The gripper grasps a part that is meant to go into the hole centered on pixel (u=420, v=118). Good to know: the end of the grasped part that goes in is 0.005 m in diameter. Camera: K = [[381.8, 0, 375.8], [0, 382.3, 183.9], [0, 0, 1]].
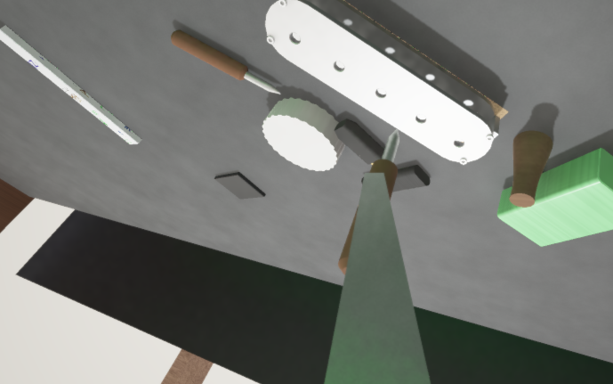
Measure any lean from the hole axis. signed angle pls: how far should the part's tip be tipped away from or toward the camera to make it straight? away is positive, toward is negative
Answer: -5°

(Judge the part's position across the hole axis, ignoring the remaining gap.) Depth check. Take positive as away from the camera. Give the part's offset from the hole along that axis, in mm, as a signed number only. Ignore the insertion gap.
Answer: -13.7

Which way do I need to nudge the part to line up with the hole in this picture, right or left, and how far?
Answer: Right, 9.0 mm

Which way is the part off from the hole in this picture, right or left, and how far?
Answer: Left, 9.0 mm

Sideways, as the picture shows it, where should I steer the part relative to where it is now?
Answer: Further right

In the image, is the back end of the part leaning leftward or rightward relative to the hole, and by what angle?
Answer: Rightward, 2°
